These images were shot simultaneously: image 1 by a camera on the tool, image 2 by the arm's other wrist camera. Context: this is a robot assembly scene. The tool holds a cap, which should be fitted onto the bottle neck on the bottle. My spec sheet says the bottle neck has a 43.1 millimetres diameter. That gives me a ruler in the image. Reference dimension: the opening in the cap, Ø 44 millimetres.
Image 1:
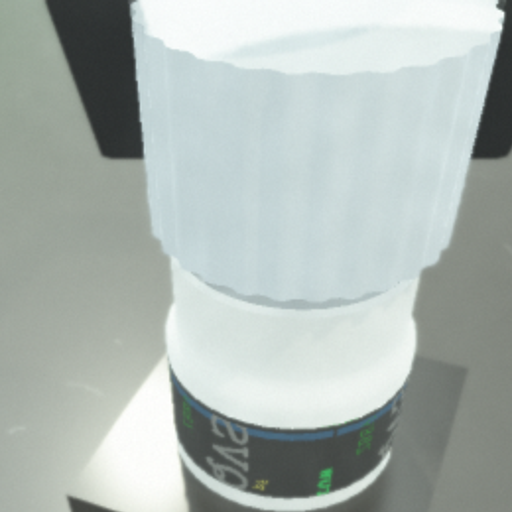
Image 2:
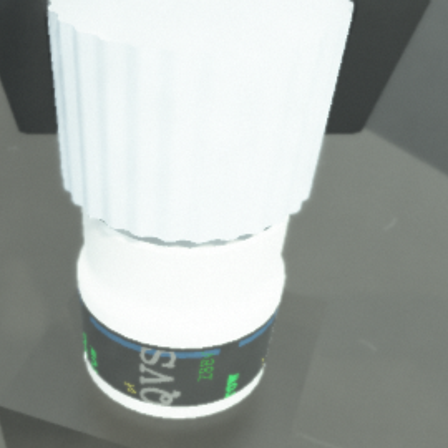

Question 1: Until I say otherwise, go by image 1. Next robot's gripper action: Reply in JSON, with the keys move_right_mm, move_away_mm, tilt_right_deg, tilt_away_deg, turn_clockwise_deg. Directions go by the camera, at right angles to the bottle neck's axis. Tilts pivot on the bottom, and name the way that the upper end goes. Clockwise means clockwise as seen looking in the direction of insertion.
{"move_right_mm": -0.3, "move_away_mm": -0.2, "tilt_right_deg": 0, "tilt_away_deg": 0, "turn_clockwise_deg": 0}
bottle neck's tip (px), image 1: [296, 236]
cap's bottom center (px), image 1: [300, 213]
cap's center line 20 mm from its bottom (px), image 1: [309, 85]
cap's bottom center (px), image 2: [185, 170]
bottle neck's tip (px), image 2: [185, 188]
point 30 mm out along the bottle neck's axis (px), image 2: [197, 25]
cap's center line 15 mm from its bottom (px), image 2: [191, 93]
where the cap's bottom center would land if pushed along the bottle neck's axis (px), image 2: [184, 189]
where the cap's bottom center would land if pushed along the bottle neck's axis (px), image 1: [298, 235]
